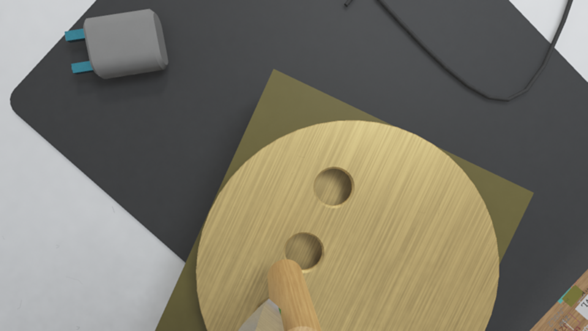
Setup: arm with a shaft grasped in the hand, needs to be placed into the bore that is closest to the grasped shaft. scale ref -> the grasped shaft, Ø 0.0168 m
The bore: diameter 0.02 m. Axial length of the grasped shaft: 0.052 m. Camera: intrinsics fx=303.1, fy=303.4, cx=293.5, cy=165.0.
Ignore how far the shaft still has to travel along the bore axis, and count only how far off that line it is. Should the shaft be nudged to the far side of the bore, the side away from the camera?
No
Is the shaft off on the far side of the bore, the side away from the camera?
Yes
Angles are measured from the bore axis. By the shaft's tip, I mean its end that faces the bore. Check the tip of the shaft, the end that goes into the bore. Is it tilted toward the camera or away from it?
Toward the camera
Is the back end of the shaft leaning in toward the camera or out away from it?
away
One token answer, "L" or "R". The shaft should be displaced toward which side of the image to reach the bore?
R
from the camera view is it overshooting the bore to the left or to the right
to the left
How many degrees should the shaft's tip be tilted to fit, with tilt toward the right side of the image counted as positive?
5°
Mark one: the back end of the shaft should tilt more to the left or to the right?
left
